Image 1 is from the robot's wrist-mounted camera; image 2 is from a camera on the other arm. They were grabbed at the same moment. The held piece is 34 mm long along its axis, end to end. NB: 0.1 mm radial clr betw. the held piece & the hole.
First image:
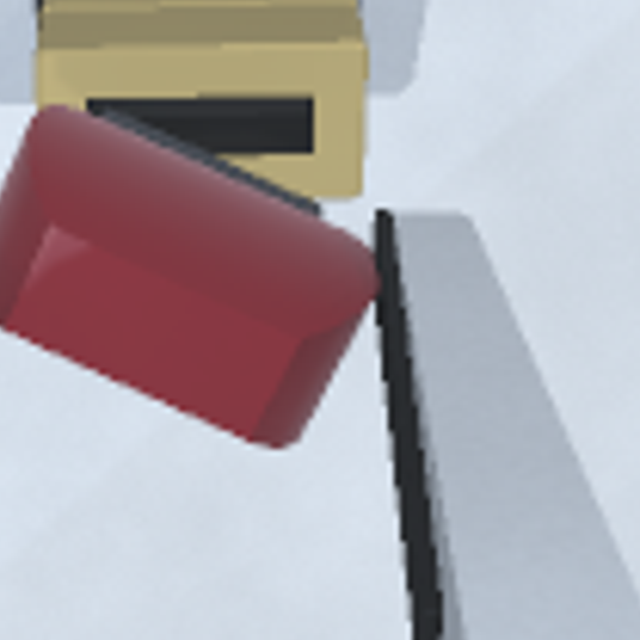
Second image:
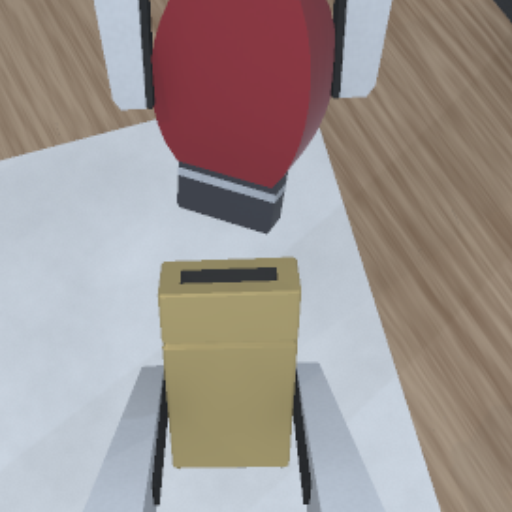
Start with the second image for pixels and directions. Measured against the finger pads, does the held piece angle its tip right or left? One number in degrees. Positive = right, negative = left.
-6
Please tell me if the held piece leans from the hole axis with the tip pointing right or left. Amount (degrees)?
6° left
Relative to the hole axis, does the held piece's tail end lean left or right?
Right
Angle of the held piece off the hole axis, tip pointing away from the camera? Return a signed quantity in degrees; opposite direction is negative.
6
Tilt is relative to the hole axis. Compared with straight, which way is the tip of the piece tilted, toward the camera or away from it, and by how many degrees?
Away from the camera, 6°
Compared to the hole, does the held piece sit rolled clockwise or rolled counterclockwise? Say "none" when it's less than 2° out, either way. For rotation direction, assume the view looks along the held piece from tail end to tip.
Clockwise
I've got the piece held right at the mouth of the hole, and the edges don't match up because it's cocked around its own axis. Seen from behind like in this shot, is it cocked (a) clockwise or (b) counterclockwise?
a
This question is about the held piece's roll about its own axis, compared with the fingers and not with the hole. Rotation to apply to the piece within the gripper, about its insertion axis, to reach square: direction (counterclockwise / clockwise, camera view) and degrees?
counterclockwise, 25°
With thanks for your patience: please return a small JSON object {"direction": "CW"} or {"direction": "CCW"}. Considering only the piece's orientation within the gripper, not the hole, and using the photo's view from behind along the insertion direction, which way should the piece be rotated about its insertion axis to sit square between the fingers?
{"direction": "CCW"}
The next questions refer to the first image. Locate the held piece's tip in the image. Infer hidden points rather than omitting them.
(202, 182)
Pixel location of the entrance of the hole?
(200, 126)
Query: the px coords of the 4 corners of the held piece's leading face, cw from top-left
(112, 109), (317, 203), (291, 254), (89, 162)
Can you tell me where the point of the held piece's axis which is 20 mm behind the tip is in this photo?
(174, 266)
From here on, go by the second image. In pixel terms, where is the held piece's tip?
(227, 214)
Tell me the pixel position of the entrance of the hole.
(228, 275)
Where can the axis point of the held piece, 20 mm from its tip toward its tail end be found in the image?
(240, 88)
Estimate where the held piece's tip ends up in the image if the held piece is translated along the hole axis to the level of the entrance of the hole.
(228, 275)
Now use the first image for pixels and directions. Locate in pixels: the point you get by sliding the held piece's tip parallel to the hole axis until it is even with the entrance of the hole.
(200, 127)
